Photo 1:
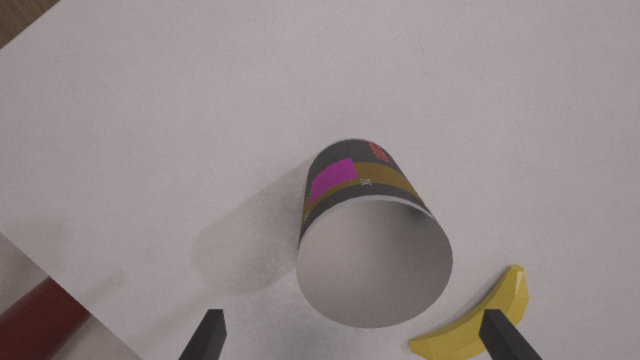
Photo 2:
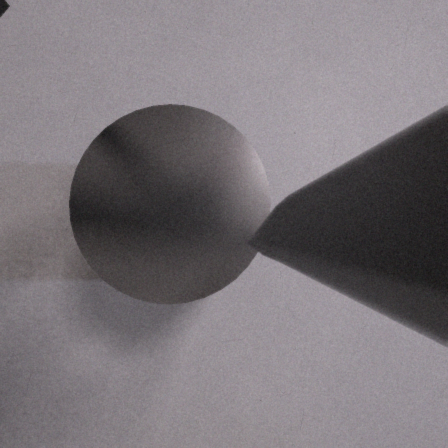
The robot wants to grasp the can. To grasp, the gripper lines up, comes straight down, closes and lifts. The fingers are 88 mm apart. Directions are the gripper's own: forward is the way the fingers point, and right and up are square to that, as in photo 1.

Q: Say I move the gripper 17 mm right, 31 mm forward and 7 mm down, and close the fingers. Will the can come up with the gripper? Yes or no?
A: No
